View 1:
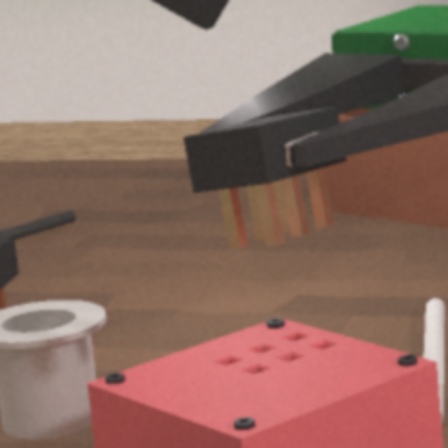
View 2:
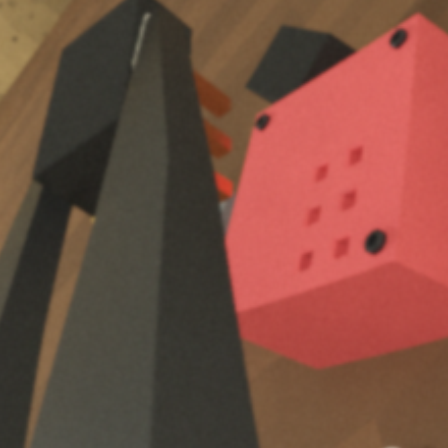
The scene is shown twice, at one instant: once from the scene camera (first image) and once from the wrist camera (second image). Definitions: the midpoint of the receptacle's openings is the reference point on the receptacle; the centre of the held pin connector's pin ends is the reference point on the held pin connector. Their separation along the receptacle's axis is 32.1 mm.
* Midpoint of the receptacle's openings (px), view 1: [275, 352]
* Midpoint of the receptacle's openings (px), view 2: [329, 206]
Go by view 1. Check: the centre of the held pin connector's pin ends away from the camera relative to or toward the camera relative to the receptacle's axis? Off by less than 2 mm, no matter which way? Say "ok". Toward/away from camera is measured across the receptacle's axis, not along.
ok
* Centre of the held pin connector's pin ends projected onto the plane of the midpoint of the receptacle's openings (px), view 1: [293, 349]
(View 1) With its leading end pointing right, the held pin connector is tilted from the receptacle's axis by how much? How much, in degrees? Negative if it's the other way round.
5
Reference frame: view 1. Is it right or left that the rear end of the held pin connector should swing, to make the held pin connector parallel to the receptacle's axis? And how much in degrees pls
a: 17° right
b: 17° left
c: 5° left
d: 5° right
d
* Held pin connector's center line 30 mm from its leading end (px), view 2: [94, 83]
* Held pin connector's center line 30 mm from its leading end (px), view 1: [262, 128]
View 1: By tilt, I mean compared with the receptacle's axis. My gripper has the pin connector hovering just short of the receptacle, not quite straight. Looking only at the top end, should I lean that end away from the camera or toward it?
Toward the camera.
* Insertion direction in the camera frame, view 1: [0.07, 0.97, 0.25]
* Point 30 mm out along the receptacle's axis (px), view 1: [266, 247]
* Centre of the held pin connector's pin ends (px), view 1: [282, 237]
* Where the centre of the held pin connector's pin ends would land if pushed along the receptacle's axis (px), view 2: [320, 226]
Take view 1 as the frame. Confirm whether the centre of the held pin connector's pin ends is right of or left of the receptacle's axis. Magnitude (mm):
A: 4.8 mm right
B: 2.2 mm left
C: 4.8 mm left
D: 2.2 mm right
A
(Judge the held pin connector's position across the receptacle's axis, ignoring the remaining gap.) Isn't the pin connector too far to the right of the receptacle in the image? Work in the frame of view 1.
Yes
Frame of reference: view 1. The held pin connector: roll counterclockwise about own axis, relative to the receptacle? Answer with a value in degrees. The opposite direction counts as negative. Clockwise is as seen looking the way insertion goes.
16
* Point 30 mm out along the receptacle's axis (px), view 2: [222, 146]
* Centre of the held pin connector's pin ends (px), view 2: [203, 162]
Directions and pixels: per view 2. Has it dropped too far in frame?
Yes
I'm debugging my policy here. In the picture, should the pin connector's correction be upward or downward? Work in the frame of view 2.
Upward
